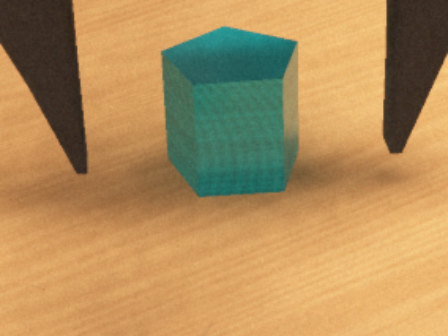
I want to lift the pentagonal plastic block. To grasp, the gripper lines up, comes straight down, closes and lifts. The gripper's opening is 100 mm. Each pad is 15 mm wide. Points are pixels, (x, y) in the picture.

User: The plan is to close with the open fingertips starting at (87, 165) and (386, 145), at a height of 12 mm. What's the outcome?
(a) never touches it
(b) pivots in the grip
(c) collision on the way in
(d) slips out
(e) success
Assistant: e
